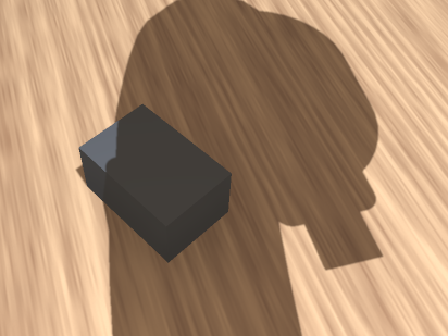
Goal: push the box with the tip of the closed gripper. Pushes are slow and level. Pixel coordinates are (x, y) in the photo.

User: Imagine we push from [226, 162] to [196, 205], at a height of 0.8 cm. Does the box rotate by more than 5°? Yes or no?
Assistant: Yes
